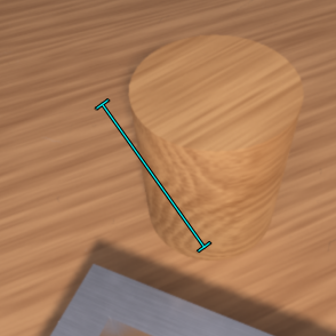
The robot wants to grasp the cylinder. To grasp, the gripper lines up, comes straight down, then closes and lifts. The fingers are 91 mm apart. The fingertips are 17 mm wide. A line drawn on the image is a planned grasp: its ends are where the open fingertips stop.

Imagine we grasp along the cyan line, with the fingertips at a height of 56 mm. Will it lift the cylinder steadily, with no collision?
No.
